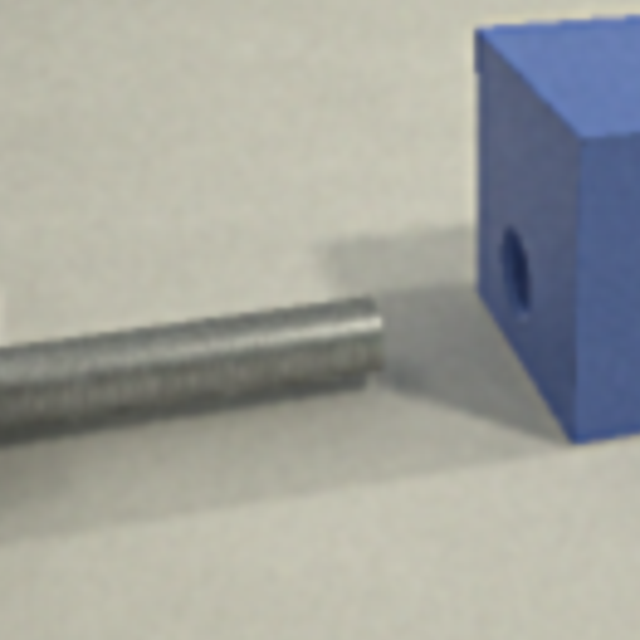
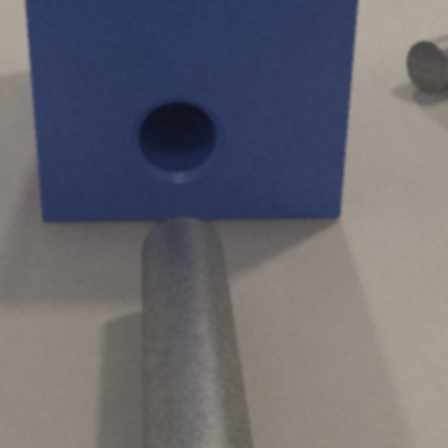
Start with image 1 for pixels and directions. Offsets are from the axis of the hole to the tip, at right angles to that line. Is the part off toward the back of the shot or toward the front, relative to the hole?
Toward the back

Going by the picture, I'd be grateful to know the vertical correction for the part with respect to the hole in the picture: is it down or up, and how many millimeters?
Up, 6 mm

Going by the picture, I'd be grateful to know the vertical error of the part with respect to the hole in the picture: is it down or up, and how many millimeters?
Down, 6 mm

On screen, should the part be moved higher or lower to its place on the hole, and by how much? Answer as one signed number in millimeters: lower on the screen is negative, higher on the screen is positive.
+6 mm
